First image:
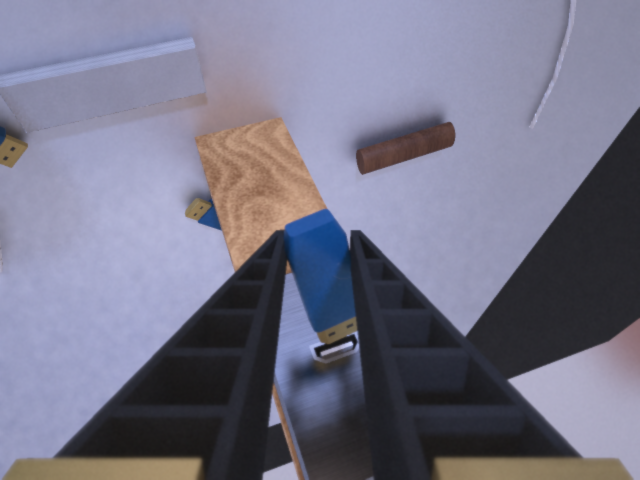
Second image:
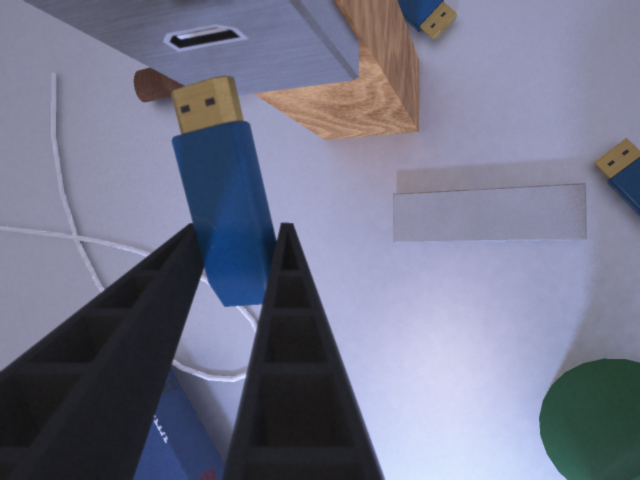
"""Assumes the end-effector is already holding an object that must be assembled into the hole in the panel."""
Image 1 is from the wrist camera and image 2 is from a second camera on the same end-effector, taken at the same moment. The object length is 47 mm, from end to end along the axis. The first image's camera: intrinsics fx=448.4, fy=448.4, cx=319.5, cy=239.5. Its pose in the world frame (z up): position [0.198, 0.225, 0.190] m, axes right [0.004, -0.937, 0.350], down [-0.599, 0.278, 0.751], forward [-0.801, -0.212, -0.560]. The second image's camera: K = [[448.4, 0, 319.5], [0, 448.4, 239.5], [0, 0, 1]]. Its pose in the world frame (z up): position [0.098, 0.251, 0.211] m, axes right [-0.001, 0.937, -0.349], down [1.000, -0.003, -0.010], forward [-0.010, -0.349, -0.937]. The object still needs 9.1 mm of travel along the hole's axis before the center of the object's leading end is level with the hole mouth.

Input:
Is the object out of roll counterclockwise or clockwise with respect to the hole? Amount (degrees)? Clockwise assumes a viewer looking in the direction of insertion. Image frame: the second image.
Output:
counterclockwise, 2°

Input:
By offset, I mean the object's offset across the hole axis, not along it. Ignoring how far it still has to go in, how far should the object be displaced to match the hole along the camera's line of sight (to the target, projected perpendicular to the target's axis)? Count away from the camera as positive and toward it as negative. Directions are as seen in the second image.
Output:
-1 mm

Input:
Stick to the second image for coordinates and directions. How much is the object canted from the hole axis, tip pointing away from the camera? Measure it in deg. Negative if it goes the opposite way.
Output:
-8

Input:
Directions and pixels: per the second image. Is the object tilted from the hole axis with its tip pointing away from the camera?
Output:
no

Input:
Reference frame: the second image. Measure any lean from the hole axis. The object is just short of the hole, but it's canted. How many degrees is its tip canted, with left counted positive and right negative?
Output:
+14°

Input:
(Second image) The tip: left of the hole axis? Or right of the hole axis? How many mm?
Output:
left, 1 mm

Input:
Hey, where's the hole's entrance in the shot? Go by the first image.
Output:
(336, 347)

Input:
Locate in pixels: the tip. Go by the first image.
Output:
(340, 332)

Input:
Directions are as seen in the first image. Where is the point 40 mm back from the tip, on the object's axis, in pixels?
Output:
(314, 241)

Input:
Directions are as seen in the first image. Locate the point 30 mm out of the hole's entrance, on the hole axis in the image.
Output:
(340, 304)

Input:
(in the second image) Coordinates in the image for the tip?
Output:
(198, 84)

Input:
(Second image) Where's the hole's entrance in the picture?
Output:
(201, 37)

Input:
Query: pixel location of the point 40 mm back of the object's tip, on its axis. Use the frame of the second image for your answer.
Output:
(244, 272)

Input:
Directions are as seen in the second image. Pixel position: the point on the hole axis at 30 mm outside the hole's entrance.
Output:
(201, 187)

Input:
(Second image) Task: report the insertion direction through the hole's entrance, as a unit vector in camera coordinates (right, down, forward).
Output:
[0.00, -1.00, 0.01]

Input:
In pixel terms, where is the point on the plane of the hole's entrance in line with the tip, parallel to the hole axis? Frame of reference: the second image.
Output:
(199, 39)

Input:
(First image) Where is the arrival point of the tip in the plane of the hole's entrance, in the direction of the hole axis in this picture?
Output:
(339, 344)

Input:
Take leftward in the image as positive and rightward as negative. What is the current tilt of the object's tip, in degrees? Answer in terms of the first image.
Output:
-13°

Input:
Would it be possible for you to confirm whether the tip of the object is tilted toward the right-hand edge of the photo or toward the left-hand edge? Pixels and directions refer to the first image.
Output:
It is tilted toward the right-hand edge.

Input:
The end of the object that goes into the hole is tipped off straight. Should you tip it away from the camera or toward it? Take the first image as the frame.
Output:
away

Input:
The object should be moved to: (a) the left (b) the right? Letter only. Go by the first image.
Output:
a
